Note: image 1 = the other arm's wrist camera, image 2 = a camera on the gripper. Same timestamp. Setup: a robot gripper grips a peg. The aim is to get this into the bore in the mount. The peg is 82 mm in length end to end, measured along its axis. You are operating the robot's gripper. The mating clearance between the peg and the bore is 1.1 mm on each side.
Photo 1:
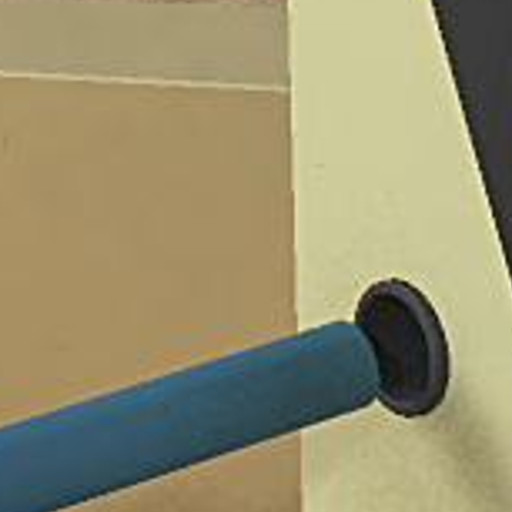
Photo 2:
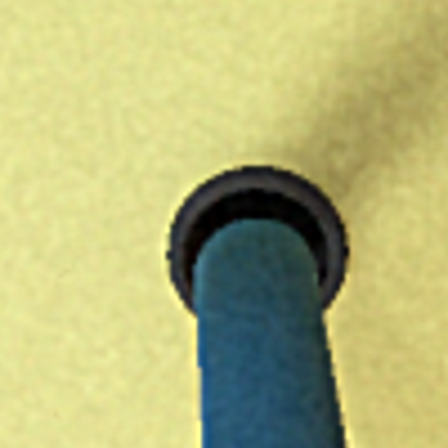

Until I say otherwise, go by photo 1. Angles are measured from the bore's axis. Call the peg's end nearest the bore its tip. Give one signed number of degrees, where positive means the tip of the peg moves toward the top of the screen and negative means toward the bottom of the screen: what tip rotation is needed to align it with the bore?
-3.5

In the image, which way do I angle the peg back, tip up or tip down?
Tip down

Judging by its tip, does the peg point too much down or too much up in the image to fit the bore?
up

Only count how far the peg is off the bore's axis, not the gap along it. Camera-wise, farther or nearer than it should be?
Nearer

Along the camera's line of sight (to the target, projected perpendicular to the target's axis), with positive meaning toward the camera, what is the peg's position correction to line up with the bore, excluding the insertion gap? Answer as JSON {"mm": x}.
{"mm": -0.8}
